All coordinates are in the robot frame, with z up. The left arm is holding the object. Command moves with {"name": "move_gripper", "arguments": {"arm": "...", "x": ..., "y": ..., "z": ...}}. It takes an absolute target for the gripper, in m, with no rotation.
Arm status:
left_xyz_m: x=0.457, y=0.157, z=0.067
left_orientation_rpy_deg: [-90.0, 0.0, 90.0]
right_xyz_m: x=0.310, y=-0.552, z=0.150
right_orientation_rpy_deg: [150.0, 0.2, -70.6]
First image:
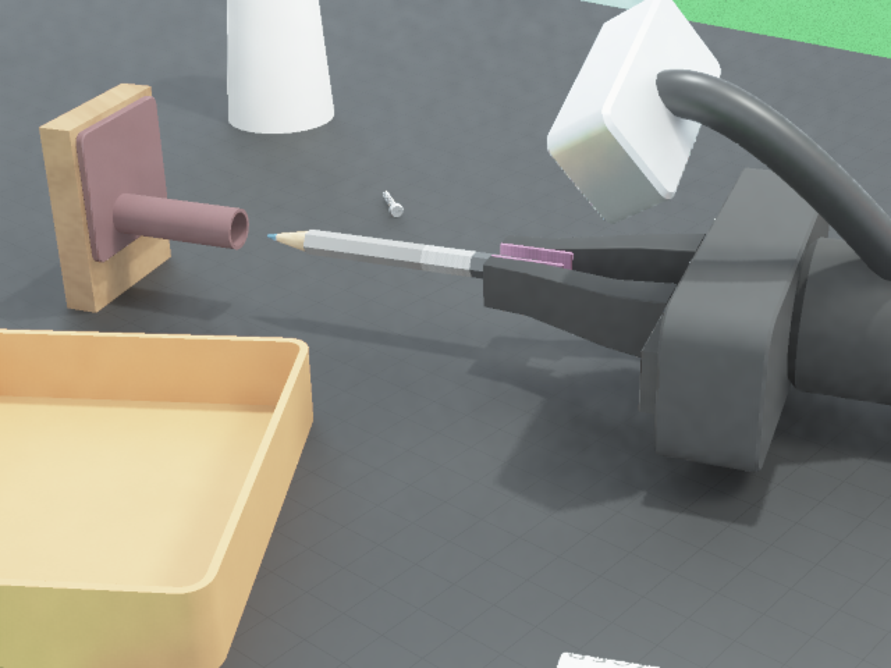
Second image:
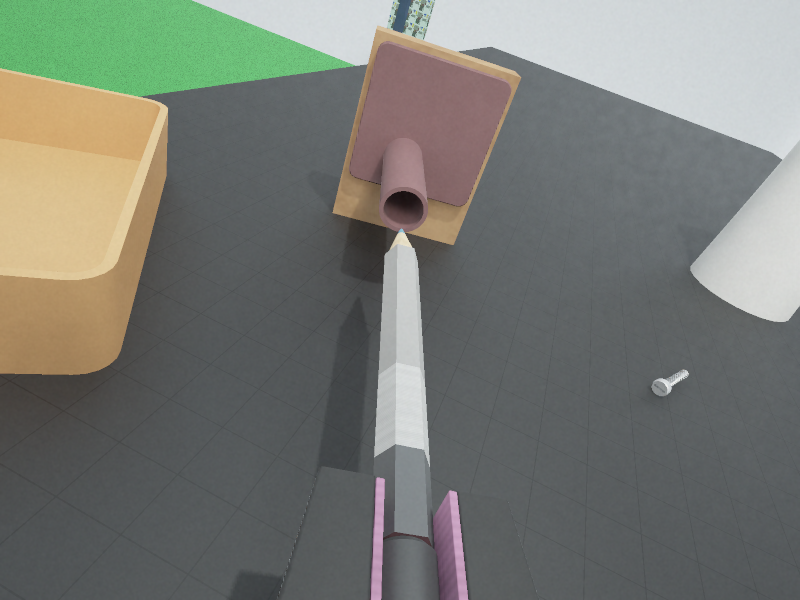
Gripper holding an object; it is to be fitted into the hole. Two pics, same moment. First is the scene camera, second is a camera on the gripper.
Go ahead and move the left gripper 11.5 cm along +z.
{"name": "move_gripper", "arguments": {"arm": "left", "x": 0.457, "y": 0.157, "z": 0.182}}
